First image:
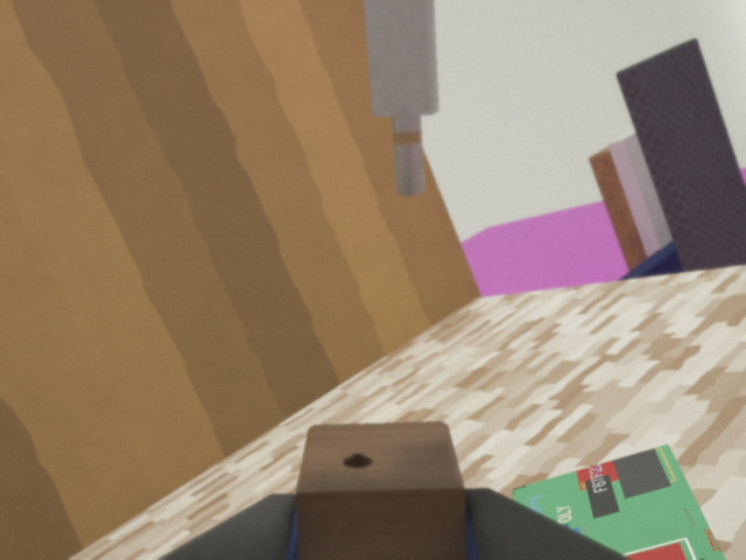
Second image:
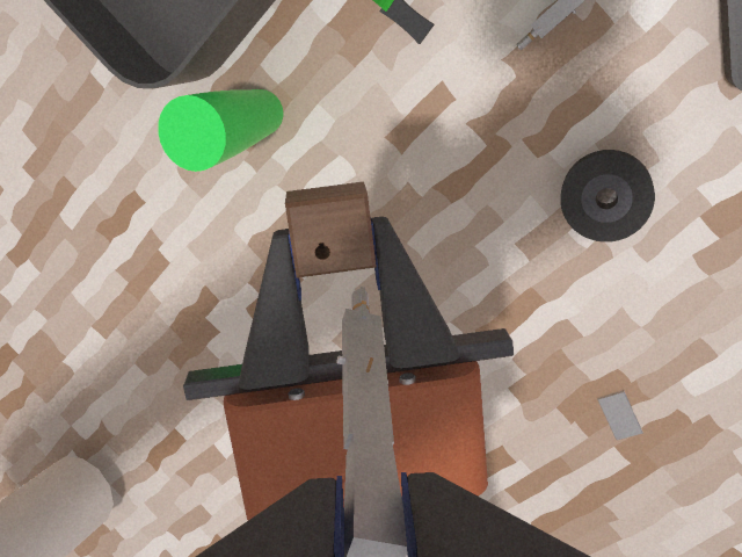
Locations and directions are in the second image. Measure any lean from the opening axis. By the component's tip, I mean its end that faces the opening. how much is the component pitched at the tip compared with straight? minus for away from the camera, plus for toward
+8°
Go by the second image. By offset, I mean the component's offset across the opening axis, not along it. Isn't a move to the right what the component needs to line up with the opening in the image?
No
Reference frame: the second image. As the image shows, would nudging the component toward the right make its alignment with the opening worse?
Yes
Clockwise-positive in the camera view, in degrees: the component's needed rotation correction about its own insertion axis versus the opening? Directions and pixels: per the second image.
-22°
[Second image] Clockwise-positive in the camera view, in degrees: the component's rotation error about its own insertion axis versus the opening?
22°
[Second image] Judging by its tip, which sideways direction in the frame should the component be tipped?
Left
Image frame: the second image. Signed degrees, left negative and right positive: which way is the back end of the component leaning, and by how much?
-3°
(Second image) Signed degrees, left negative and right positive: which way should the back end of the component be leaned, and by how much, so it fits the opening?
+3°
